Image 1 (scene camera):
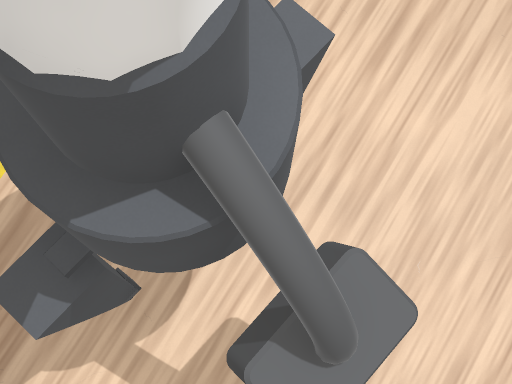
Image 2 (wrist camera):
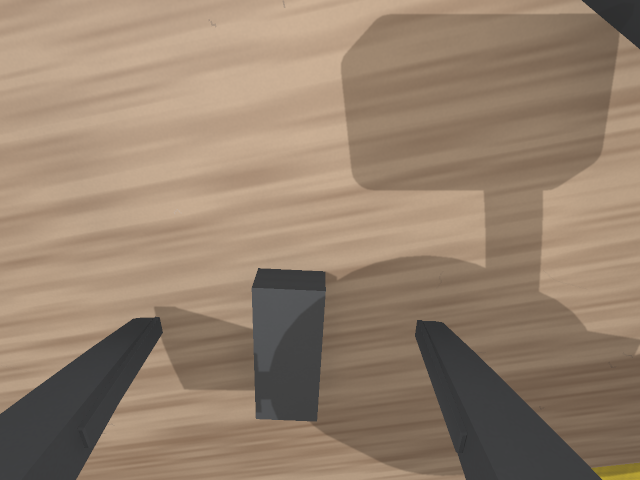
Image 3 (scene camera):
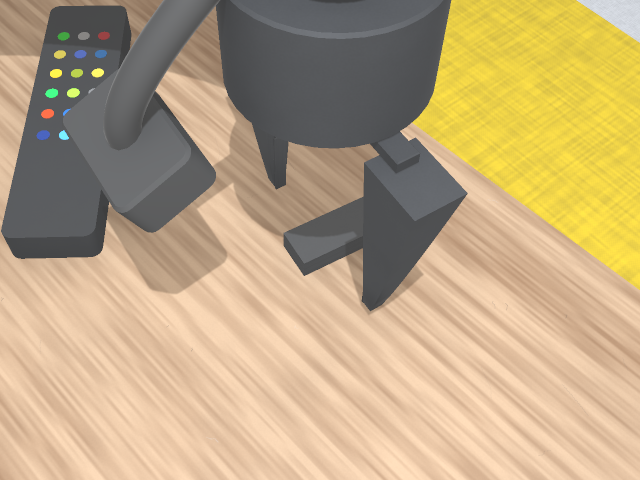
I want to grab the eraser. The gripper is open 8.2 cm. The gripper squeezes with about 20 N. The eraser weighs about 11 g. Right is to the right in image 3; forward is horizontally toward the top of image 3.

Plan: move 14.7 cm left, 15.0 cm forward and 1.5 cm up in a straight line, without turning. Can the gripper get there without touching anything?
No.
